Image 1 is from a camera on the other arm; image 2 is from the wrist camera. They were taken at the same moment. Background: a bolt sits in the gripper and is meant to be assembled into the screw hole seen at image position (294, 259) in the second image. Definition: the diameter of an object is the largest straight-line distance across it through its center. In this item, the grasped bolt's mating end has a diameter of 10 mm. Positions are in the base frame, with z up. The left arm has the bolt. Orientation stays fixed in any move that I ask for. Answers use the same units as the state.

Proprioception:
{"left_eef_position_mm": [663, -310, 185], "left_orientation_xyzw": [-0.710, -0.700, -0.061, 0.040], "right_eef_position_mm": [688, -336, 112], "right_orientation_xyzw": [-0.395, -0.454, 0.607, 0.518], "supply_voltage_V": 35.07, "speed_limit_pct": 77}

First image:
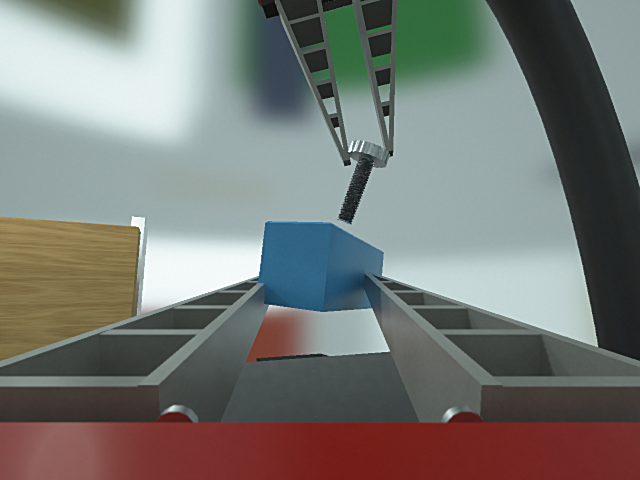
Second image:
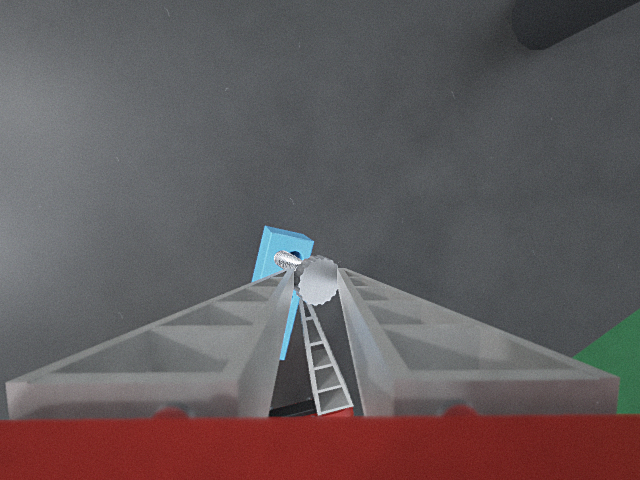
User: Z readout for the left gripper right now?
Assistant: 185
